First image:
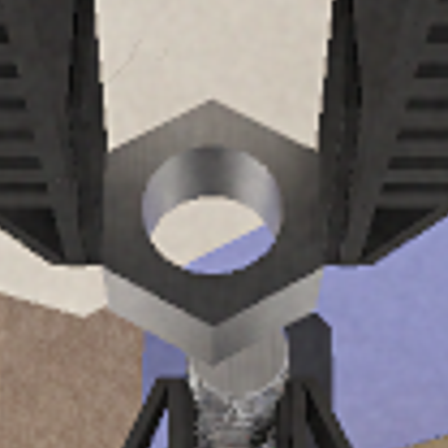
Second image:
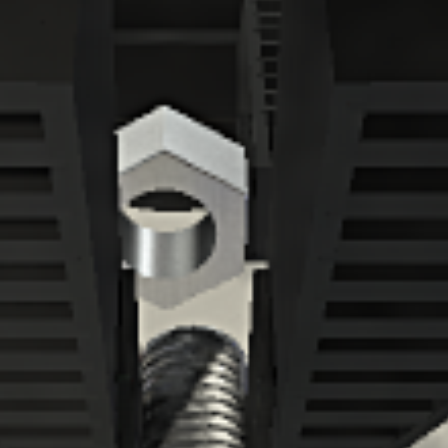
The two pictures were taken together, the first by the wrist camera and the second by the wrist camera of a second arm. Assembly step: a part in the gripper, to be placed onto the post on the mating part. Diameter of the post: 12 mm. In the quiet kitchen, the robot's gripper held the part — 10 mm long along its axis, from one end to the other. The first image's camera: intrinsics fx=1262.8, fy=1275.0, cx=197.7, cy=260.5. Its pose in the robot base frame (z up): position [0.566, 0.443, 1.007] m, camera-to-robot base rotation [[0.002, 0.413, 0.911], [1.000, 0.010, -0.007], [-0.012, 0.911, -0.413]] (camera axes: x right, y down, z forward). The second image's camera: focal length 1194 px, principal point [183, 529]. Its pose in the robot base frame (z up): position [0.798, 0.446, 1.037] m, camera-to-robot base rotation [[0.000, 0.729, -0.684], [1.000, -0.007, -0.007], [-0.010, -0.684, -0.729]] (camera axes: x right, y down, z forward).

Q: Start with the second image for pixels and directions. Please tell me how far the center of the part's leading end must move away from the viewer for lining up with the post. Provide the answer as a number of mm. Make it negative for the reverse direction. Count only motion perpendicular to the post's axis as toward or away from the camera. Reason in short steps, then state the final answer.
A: The second image: leading end at [164, 235], post at [192, 367]
The first image: leading end at [211, 256], post at [237, 348]
Let g be the gap along the axis, d the offset away from the second image's camera, and s the offset to the right in the second image
s ≈ -3.1 mm
In the second image it looks 15.4 mm out along the axis: 0.64 g - 0.77 d - 0.02 s = 15.4
In the first image it looks 8.5 mm out along the axis: 0.34 g + 0.94 d + 0.09 s = 8.5
Solving: g = 24.5 mm, d = 0.5 mm
Answer: -0.5
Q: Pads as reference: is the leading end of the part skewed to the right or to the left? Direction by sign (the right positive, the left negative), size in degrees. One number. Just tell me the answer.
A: 0
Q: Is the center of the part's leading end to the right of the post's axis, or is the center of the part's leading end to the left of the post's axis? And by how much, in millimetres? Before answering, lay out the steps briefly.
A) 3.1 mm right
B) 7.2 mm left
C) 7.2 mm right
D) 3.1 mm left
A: Leading end at [164, 235], post at [192, 367]
Gap along the axis ≈ 24.6 mm
Pushed straight on, it lands at [162, 369]
Its miss has a component of 30.2 px to the left
Scale that way ≈ 9.59 px/mm
Offset = 30.2 / 9.59 = 3.1 mm
Answer: D
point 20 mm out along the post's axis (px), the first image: [243, 278]
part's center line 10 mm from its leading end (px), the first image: [212, 209]
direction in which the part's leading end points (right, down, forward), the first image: [0.00, 0.40, 0.91]
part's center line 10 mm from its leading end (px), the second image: [165, 189]
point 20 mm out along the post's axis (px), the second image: [191, 255]
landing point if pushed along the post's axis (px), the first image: [210, 345]
